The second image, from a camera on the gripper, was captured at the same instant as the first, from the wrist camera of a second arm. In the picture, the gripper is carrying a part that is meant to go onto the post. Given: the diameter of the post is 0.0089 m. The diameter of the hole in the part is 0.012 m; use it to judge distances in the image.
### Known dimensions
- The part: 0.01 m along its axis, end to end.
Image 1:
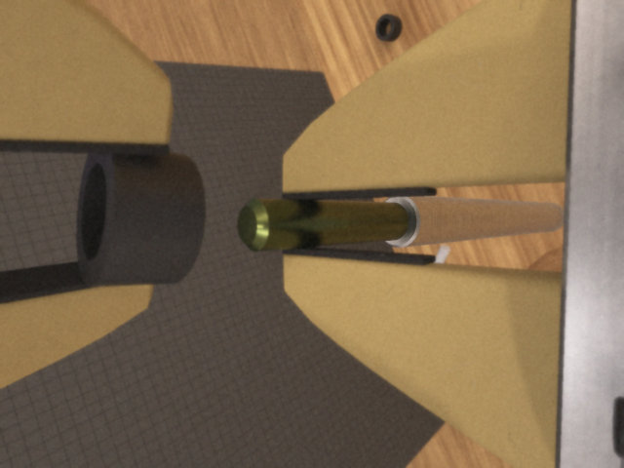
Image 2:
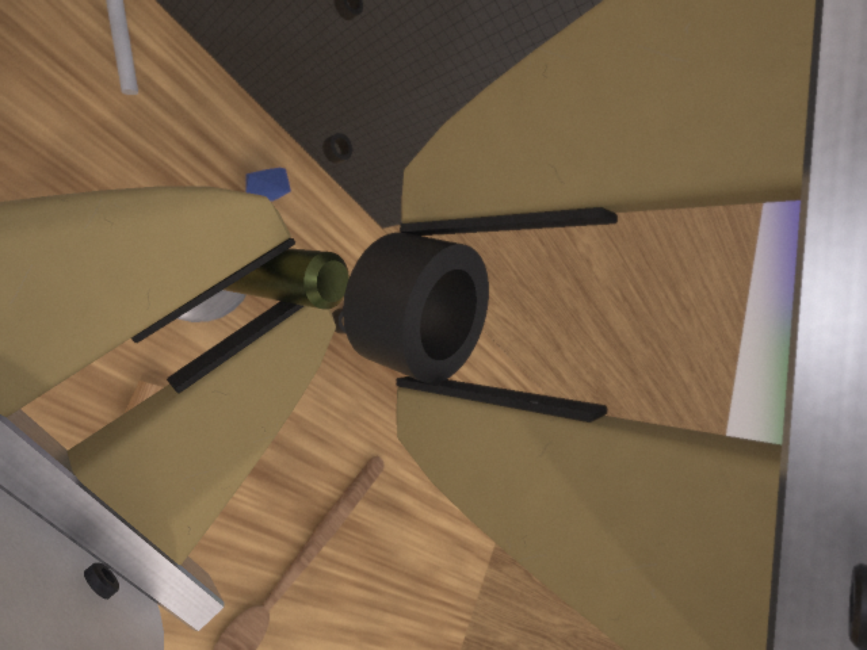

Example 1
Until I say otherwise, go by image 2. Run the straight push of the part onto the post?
Not yet. Swing the part's back end 6° up in the image, pivoting on its leading end. Move the part 1 mm up in the image. Then slide it straight on.
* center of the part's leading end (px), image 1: (176, 218)
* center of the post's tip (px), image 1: (246, 225)
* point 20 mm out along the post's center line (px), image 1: (108, 228)
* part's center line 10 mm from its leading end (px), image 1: (95, 211)
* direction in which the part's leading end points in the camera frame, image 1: [0.72, 0.06, 0.69]
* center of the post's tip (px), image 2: (333, 281)
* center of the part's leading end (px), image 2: (390, 297)
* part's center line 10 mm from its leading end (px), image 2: (448, 314)
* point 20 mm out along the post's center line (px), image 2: (437, 295)
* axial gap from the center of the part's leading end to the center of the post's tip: 12 mm
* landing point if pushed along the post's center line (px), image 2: (334, 289)
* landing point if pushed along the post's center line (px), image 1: (248, 218)

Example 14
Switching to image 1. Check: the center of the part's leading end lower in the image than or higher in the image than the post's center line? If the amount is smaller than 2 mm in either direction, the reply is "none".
none

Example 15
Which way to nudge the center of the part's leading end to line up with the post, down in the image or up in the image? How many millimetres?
down, 1 mm
